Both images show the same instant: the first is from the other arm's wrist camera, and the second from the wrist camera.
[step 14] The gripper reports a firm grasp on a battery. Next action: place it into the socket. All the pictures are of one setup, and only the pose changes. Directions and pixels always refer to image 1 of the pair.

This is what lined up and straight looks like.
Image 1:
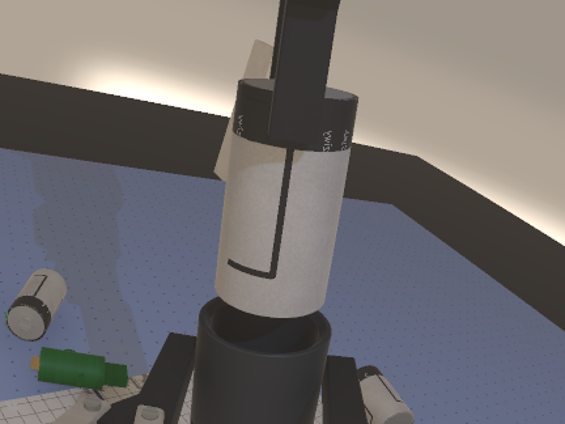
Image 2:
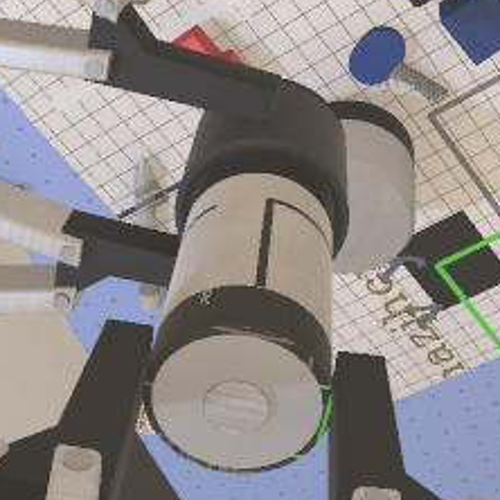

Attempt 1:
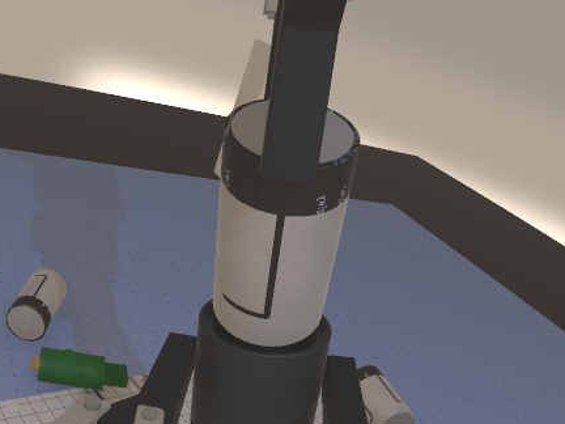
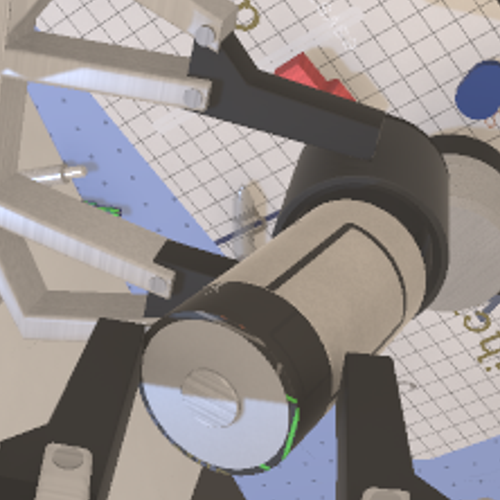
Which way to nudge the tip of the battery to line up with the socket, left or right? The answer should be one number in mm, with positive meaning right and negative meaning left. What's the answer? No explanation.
0

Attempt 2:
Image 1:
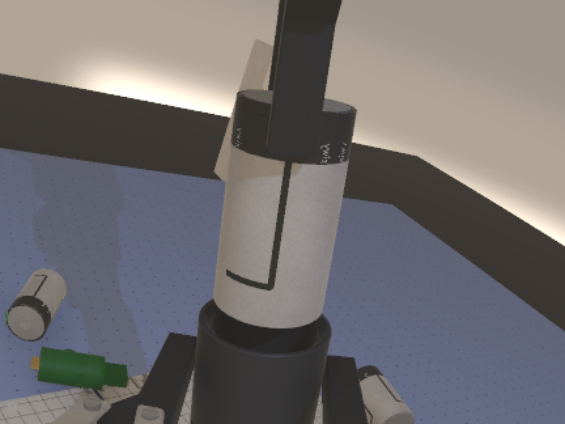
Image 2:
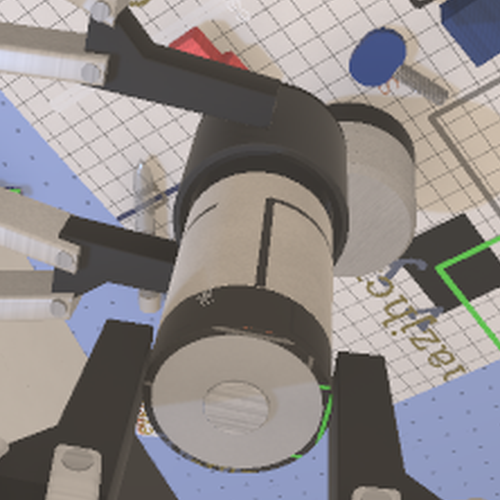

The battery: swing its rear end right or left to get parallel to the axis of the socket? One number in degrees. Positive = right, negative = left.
0

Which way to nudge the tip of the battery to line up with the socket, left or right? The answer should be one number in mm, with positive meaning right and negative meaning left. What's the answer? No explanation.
0
